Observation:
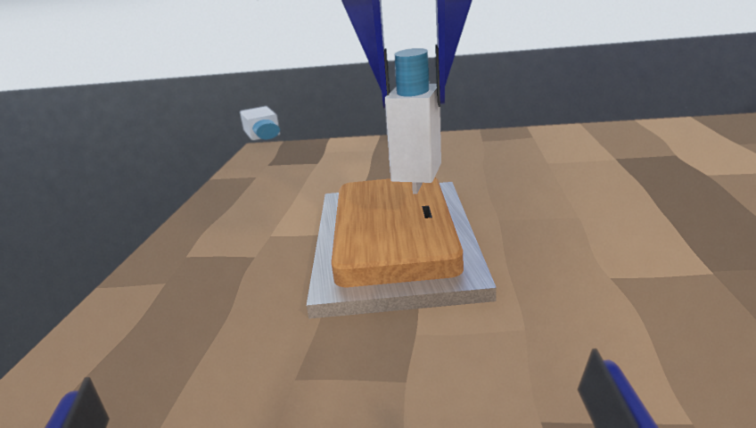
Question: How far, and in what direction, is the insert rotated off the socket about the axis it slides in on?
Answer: 17 degrees clockwise
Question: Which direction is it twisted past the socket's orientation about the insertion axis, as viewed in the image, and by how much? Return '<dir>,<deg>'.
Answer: clockwise,17
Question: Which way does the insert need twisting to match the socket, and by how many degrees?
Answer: Counterclockwise, 17°
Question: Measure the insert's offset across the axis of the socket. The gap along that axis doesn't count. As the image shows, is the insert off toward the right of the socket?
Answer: No
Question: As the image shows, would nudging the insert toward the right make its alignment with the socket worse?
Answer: No
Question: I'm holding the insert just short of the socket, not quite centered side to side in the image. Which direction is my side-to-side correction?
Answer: Rightward.
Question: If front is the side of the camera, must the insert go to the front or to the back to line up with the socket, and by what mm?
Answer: To the back, 4.9 mm.
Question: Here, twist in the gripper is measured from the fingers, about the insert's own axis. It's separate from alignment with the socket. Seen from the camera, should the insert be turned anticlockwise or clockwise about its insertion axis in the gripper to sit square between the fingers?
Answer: Anticlockwise
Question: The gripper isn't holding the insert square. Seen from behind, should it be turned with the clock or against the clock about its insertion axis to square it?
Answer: It should be turned against the clock.
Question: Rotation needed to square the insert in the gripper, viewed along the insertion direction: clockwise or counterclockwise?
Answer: Counterclockwise
